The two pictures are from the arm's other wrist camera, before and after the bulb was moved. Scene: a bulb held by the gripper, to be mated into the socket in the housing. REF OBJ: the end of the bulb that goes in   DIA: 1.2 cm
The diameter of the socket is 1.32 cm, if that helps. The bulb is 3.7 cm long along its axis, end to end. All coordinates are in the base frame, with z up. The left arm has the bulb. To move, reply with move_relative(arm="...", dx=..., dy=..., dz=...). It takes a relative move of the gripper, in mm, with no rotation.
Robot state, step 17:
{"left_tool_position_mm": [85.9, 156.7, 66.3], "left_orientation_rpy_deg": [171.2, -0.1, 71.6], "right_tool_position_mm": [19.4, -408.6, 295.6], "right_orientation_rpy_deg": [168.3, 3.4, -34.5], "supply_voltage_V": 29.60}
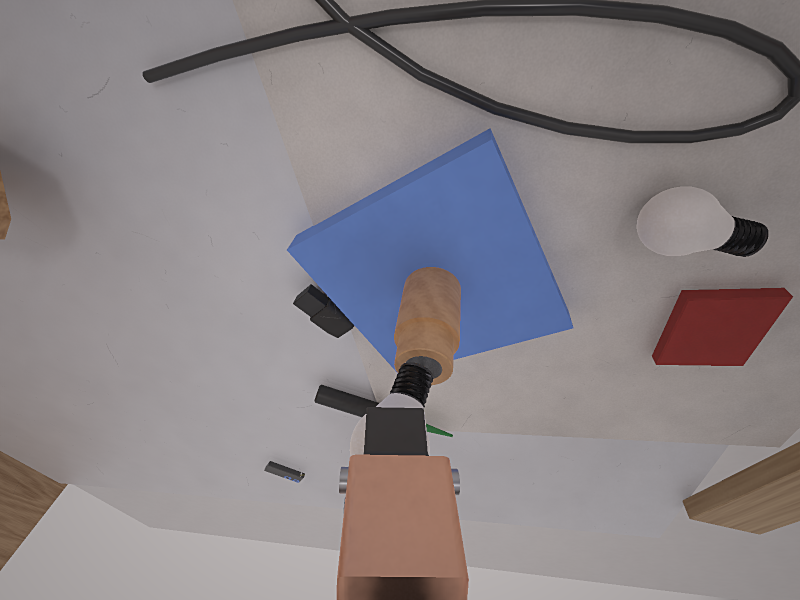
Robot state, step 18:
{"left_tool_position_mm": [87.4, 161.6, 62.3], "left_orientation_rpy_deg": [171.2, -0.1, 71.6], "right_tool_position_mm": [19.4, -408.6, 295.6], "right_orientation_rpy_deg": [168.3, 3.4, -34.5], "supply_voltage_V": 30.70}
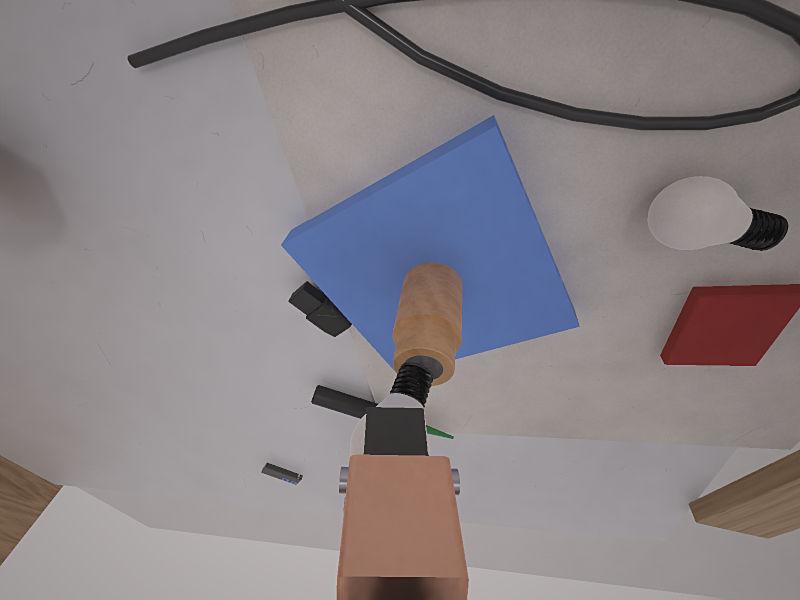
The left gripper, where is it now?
[87.4, 161.6, 62.3]
